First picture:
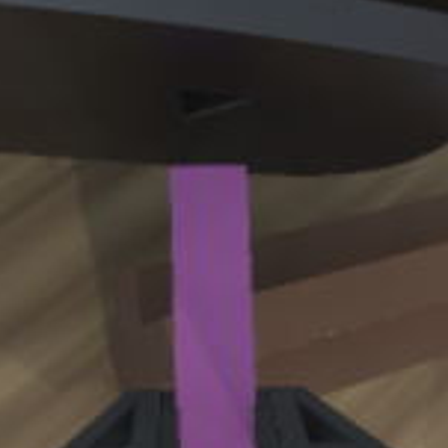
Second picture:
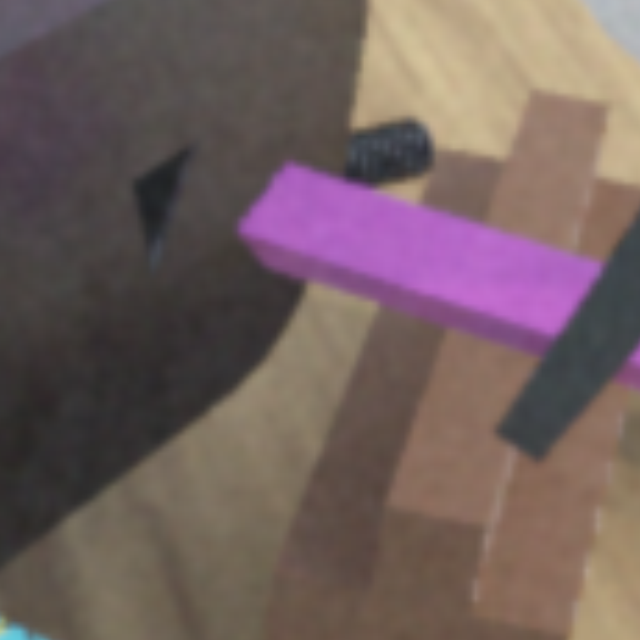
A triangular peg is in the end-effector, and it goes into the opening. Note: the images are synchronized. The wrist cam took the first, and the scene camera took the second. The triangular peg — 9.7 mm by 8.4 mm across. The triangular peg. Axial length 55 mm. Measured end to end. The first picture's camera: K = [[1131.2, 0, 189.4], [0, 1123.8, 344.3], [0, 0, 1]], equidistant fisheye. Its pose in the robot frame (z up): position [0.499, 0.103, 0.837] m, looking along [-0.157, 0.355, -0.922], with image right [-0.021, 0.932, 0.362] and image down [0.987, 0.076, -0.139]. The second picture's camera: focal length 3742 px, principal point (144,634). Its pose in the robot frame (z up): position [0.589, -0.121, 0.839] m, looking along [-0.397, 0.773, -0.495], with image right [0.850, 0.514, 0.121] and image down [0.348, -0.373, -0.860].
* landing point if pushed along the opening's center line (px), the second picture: (164,188)
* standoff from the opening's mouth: 9.7 mm
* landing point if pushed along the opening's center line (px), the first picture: (205,101)
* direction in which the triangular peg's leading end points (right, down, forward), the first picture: [-0.03, -0.99, 0.14]
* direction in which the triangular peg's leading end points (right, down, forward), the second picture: [-0.88, -0.33, 0.35]
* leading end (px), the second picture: (260,219)
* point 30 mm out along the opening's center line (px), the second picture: (464,297)
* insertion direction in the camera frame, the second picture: [-0.87, -0.33, 0.36]
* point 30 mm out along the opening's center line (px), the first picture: (208,324)
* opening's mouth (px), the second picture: (162,198)
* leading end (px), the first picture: (208,170)
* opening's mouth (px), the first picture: (201,103)
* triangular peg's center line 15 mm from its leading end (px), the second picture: (412,269)
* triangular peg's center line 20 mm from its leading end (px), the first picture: (212,321)

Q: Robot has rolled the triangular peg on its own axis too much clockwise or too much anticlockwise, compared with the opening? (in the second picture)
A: anticlockwise

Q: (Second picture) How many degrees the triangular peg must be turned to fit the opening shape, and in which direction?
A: 21° clockwise

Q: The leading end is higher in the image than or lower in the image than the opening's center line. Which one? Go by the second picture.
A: higher

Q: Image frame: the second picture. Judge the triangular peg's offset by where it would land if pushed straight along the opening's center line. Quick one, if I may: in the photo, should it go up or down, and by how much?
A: Down, 1.0 mm
